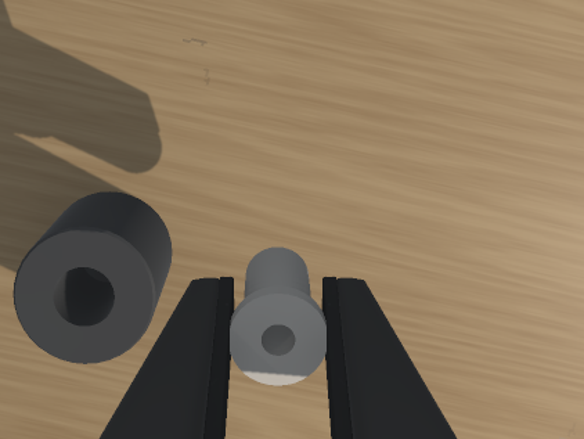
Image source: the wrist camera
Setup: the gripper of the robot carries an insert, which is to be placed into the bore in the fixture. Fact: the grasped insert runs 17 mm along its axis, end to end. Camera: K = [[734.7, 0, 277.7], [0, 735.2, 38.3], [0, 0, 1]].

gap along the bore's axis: 5.0 mm

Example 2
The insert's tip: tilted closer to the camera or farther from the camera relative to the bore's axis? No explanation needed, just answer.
closer

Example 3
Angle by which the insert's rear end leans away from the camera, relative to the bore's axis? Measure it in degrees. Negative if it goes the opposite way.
4
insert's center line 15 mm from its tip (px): (278, 330)

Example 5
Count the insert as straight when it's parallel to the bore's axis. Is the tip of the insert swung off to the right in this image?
No.

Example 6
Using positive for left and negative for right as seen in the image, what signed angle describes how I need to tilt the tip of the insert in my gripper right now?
-2°
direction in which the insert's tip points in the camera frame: [-0.01, -0.17, 0.99]

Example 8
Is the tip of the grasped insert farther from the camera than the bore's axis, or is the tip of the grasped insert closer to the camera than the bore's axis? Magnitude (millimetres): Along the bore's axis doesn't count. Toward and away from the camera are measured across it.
closer, 14.5 mm

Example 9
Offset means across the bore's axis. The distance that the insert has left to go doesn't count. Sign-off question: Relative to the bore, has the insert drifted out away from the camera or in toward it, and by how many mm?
In toward the camera, 14.5 mm
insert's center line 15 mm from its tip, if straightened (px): (277, 322)
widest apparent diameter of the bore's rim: 62 px
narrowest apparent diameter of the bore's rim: 59 px

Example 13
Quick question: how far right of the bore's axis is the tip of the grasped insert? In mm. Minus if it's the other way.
28.2

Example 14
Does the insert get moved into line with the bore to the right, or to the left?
left
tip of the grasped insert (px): (277, 276)
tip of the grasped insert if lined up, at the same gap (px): (75, 311)
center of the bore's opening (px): (83, 296)
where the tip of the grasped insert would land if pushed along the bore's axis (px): (277, 263)
